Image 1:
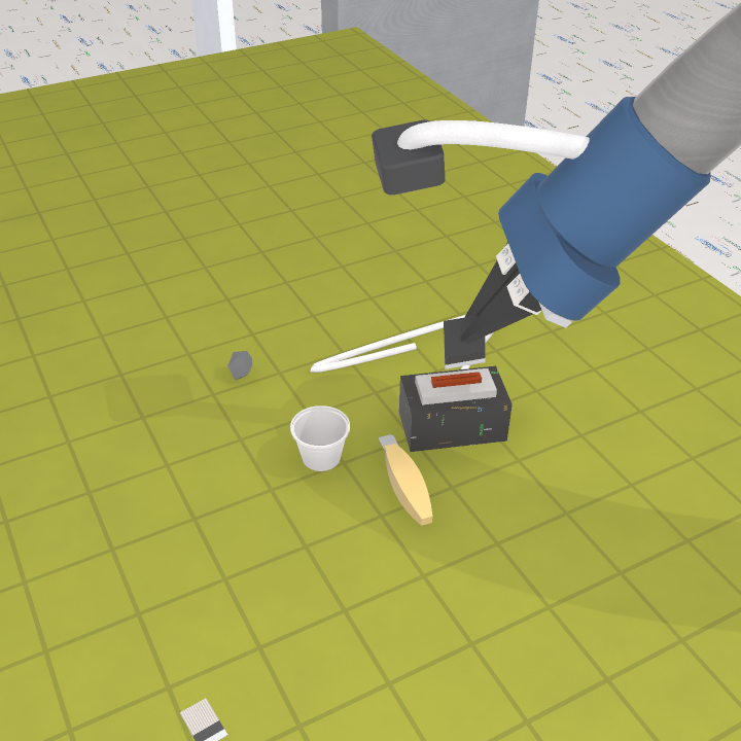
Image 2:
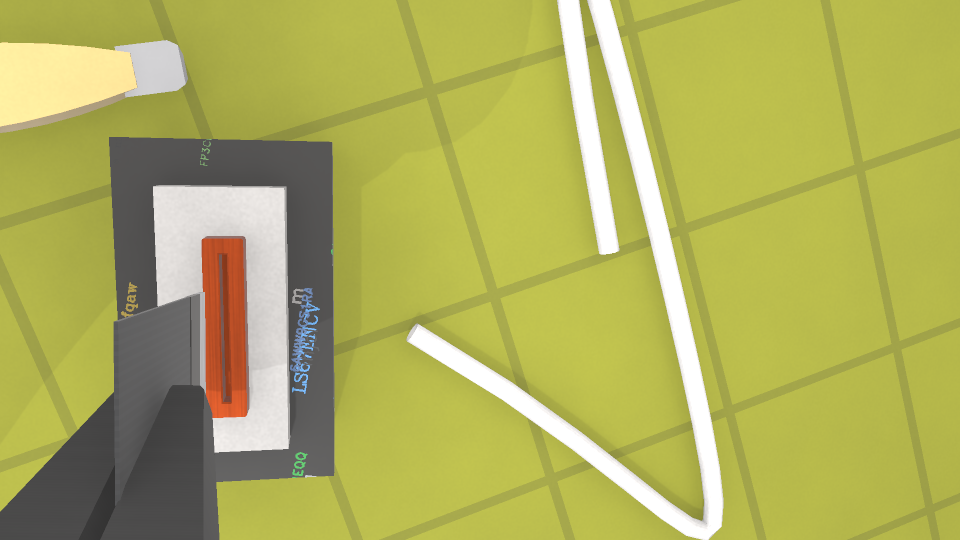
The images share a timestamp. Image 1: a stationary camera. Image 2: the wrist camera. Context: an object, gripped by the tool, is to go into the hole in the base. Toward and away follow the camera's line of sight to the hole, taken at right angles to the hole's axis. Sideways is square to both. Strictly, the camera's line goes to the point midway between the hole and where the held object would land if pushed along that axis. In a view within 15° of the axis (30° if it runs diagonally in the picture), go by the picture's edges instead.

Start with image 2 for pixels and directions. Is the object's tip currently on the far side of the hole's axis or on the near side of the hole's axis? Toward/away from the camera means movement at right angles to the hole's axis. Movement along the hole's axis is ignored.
far side
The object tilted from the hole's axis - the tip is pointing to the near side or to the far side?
far side
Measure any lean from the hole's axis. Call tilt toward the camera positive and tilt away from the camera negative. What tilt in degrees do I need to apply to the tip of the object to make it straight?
+3°
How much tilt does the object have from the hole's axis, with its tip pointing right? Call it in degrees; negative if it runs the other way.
6
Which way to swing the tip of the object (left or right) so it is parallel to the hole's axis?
left
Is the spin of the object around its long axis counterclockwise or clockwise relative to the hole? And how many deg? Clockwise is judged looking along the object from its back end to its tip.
0 deg
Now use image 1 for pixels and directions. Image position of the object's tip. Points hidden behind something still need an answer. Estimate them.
[465, 365]
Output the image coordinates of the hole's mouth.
[456, 377]
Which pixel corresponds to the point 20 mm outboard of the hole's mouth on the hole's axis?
[458, 355]
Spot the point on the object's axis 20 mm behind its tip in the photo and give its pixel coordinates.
[464, 344]
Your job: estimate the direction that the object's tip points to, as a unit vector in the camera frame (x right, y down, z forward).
[0.08, 0.72, 0.69]
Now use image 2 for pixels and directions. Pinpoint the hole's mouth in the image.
[224, 329]
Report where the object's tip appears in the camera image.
[202, 372]
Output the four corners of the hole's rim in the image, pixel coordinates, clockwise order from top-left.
[218, 254], [226, 254], [230, 402], [222, 402]
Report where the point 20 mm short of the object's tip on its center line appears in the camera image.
[172, 396]
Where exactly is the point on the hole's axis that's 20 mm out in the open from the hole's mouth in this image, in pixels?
[207, 356]
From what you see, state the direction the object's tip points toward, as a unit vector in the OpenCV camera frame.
[-0.12, -0.05, 0.99]
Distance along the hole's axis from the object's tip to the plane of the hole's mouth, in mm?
12.6 mm
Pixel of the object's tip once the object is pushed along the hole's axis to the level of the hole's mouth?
[213, 354]
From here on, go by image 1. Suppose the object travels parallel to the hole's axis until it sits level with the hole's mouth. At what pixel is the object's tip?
[463, 378]
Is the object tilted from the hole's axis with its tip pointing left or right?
right
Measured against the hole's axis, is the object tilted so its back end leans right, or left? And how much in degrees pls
4 deg left
